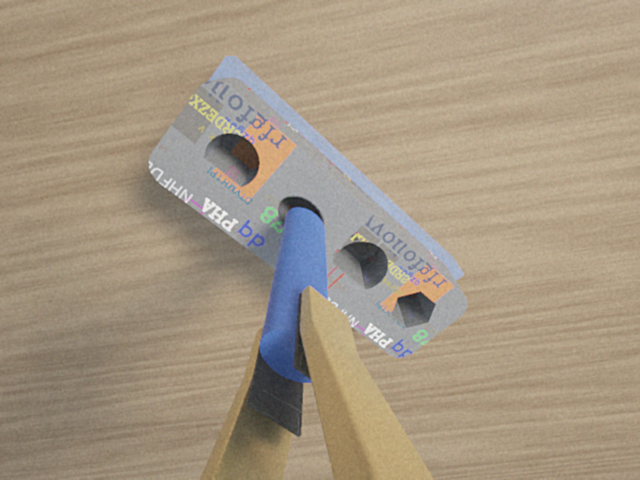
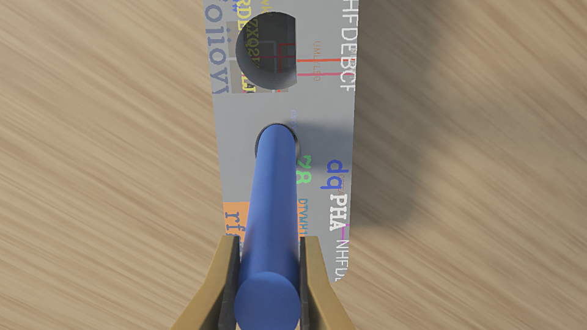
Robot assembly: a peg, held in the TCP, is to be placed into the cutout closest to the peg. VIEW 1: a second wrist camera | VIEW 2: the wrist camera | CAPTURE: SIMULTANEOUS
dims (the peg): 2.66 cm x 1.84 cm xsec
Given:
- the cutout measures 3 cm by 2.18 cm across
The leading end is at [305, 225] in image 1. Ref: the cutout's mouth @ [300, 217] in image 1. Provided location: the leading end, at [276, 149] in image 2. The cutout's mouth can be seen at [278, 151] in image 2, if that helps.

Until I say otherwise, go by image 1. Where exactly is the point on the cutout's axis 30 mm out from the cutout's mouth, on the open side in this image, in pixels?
[297, 239]
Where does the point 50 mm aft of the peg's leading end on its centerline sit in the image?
[302, 268]
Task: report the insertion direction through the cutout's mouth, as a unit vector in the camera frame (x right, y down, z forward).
[0.00, -0.43, 0.90]
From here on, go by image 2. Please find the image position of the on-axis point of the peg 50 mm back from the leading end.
[273, 202]
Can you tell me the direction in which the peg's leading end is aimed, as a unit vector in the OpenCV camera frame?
[0.00, -0.43, 0.90]
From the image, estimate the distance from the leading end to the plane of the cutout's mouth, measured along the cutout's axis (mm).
7 mm
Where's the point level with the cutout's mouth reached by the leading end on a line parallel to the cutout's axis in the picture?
[277, 144]
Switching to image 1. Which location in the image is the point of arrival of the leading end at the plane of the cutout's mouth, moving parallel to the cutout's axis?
[305, 221]
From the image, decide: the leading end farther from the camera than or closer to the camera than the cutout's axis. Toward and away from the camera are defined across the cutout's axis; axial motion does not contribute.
Farther
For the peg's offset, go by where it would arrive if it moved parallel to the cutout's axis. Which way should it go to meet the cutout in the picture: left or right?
Left
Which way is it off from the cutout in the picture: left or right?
Right
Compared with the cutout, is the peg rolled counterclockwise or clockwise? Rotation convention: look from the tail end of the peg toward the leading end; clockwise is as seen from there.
Clockwise
